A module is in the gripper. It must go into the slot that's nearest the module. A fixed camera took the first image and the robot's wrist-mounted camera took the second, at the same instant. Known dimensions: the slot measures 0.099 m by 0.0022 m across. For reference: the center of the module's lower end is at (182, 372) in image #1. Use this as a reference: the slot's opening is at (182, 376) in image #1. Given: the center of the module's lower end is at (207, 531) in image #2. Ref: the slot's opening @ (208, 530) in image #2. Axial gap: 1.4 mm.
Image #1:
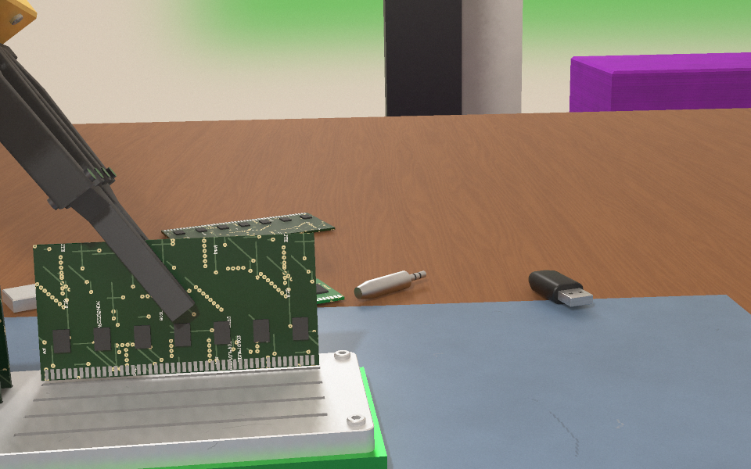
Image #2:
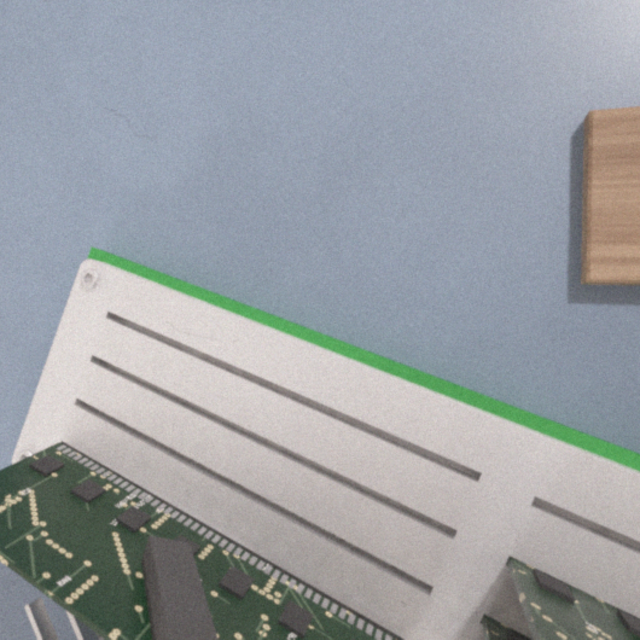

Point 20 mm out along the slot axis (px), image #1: (179, 323)
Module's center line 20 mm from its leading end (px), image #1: (179, 317)
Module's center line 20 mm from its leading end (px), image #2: (173, 567)
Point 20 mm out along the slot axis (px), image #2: (180, 553)
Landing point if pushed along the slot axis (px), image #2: (209, 530)
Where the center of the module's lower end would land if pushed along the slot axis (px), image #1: (182, 376)
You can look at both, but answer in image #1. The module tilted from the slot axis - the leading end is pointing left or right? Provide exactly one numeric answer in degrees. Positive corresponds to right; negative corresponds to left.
-1
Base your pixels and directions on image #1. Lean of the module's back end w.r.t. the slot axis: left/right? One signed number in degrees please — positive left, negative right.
-1
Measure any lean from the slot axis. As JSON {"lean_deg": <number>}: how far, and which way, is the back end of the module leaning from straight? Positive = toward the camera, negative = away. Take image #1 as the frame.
{"lean_deg": -10}
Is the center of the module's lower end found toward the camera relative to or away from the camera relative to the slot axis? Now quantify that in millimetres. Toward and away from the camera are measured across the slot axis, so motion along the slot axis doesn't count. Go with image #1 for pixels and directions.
0 mm
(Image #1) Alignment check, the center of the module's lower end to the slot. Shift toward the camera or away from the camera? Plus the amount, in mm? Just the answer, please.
0 mm
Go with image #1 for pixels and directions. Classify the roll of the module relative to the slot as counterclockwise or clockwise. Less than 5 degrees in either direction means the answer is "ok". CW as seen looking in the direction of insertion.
ok
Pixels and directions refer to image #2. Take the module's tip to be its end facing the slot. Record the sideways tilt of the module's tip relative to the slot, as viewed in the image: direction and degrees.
Right, 4°
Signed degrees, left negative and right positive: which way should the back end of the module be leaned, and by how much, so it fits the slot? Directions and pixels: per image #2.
+4°
